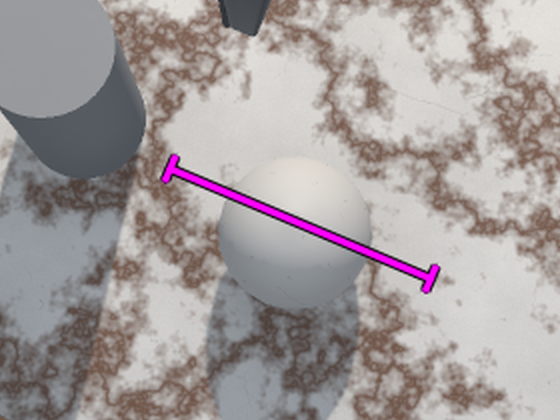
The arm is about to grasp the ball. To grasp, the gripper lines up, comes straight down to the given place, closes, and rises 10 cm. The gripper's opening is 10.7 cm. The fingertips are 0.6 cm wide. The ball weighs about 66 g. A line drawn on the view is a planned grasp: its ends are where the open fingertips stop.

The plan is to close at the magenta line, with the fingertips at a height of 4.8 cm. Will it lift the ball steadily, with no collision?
No
